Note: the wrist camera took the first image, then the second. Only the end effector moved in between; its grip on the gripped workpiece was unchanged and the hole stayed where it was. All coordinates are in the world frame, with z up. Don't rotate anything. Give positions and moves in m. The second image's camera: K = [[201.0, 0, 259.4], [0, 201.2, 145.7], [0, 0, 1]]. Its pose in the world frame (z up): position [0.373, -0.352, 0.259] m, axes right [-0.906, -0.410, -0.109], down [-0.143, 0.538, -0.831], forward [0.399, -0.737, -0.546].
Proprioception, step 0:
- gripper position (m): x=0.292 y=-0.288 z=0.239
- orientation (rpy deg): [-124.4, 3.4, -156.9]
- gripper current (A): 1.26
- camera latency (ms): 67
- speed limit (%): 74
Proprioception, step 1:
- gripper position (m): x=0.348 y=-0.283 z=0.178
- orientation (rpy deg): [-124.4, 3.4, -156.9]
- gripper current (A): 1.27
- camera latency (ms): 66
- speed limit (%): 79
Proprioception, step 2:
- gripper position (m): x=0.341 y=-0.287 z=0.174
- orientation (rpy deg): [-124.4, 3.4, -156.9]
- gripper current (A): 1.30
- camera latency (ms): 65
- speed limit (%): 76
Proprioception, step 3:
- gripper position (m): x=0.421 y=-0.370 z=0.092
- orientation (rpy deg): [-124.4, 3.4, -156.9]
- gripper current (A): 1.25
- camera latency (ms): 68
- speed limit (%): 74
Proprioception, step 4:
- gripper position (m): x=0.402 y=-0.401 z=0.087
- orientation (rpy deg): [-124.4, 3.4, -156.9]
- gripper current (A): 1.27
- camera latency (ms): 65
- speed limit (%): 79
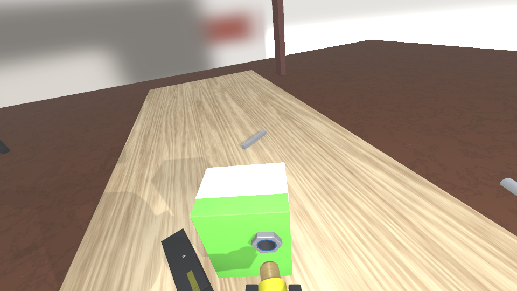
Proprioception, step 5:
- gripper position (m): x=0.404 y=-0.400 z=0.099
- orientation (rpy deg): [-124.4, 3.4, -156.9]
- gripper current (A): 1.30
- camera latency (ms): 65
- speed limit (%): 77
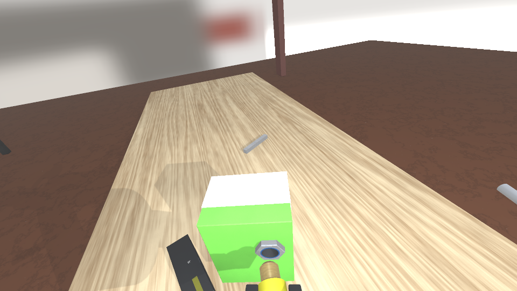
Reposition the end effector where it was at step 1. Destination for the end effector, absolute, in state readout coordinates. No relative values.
x=0.348 y=-0.283 z=0.178

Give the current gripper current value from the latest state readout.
1.30 A
